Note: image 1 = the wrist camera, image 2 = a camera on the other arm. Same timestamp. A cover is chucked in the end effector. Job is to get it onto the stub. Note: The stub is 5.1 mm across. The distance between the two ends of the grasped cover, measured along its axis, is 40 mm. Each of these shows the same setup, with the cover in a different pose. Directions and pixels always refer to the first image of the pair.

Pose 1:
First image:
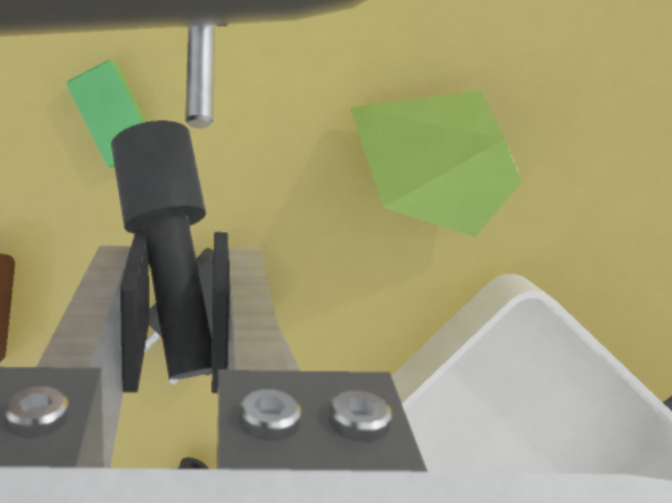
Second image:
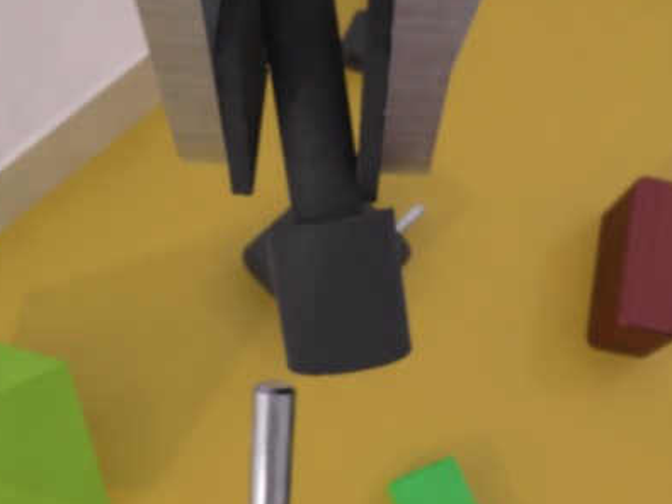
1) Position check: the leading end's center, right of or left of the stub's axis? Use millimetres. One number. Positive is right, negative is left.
-8

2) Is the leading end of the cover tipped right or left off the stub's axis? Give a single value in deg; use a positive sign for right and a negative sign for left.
-12

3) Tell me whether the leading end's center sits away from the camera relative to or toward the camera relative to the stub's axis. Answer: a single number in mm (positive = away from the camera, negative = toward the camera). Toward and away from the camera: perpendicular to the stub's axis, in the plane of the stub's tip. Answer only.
-2
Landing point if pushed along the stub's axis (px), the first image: [151, 117]

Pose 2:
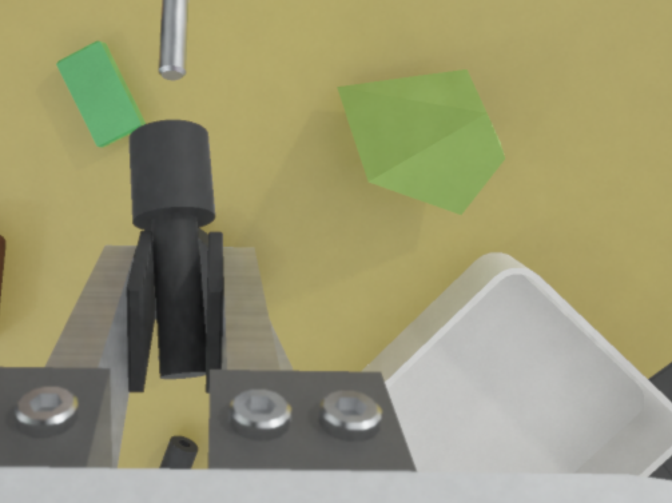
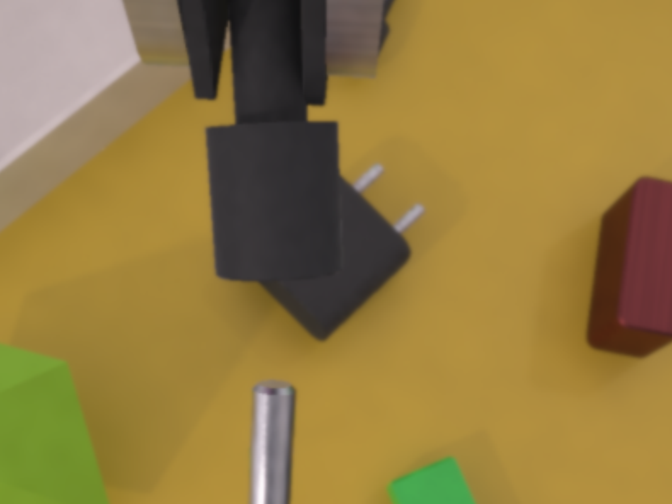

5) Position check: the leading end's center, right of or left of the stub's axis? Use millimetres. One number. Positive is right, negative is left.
0

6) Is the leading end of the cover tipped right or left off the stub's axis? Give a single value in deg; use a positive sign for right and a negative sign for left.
-6

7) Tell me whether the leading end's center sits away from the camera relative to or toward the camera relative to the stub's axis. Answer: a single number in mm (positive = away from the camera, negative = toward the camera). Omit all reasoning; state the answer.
-1
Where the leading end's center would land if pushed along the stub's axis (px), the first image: [171, 71]

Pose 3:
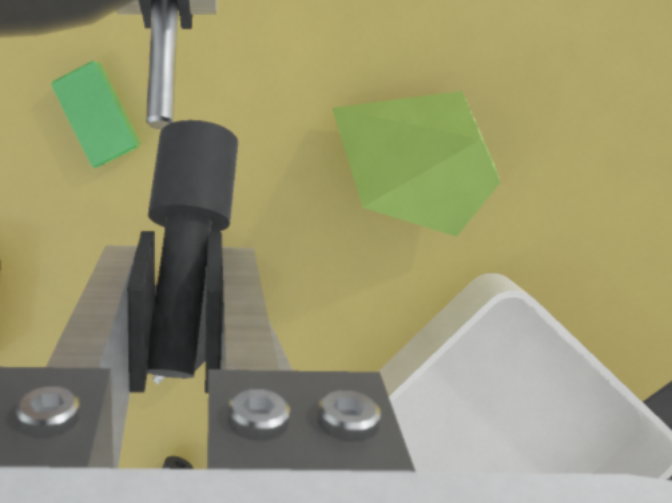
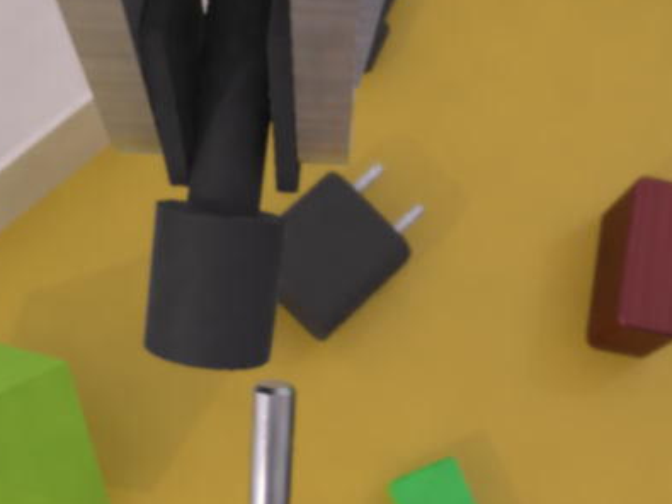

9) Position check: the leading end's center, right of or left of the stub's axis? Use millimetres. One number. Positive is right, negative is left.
7

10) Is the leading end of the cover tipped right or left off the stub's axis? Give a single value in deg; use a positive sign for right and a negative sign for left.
5

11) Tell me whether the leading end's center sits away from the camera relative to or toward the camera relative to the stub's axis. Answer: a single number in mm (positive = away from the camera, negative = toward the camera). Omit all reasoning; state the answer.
-4
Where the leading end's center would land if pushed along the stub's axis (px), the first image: [199, 117]

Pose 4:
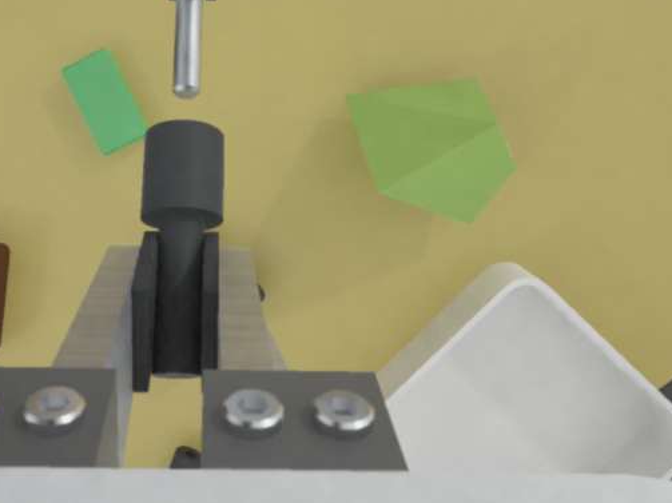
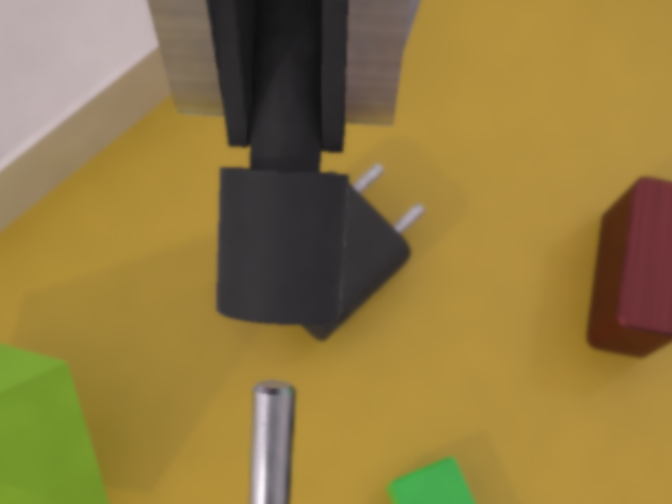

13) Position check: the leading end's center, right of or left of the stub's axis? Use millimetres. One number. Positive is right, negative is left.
0

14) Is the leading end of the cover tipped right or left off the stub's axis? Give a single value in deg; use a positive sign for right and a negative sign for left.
0

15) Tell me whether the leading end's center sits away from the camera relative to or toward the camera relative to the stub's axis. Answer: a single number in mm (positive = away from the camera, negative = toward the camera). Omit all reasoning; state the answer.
0
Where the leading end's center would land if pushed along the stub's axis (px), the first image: [186, 94]
